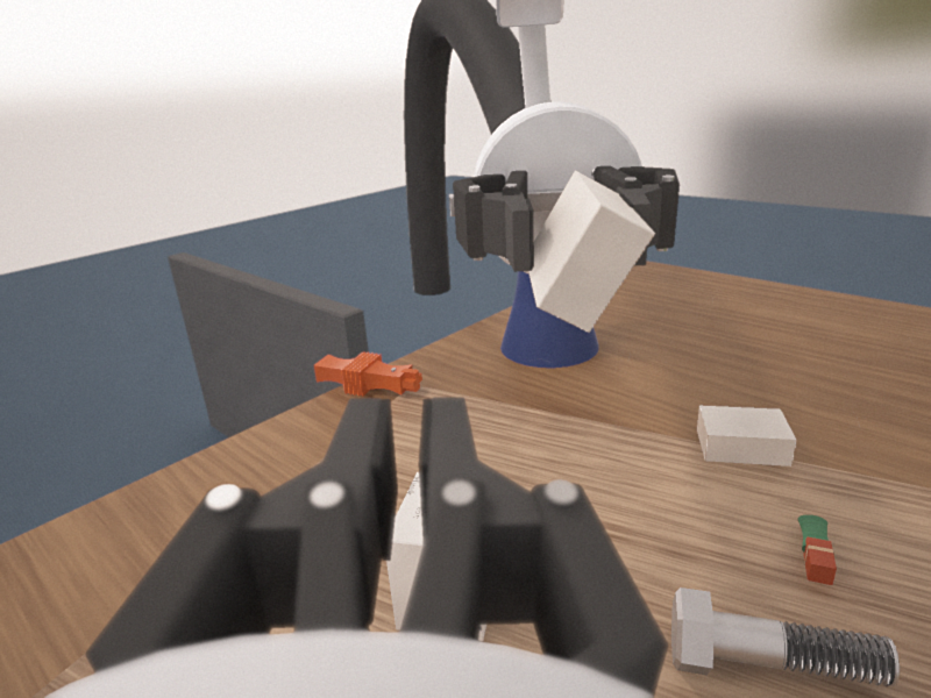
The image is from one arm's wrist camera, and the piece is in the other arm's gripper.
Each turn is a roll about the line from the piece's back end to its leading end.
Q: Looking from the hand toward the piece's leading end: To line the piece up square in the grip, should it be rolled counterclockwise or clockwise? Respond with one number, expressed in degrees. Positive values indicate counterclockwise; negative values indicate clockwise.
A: -30.4

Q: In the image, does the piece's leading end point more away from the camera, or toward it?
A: toward

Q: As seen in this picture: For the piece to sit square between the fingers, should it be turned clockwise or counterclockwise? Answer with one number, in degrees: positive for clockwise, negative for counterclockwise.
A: -30.4
